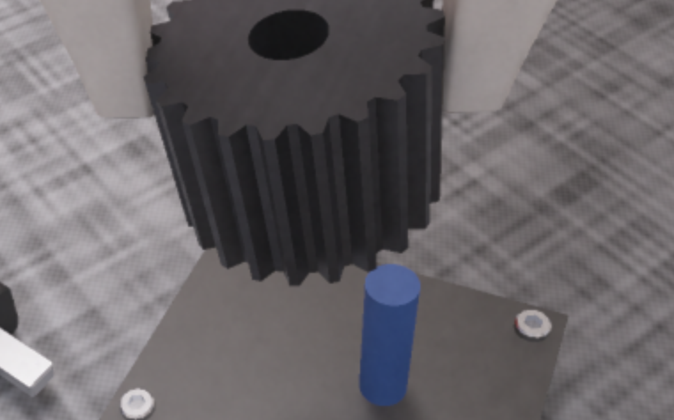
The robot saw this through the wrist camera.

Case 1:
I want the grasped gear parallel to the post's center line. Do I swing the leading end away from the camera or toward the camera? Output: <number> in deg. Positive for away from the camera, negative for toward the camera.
-3
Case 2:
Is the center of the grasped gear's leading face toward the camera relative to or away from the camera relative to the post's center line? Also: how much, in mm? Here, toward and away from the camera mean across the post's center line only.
toward, 8.9 mm
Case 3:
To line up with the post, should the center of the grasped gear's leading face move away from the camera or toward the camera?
away
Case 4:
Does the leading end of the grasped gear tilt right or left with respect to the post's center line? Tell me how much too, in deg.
right, 5°
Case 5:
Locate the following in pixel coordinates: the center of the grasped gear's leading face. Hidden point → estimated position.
(308, 184)
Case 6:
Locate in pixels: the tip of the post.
(392, 284)
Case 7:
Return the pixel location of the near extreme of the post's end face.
(392, 305)
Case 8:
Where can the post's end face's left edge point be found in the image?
(365, 283)
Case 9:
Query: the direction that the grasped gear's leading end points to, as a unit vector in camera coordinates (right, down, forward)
[0.19, 0.63, 0.75]
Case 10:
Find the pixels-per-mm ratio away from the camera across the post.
4.9
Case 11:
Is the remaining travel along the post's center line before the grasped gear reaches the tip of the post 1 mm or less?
no
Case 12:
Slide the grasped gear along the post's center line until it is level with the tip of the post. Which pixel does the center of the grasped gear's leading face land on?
(310, 325)
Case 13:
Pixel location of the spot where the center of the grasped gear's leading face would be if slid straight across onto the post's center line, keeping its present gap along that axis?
(406, 140)
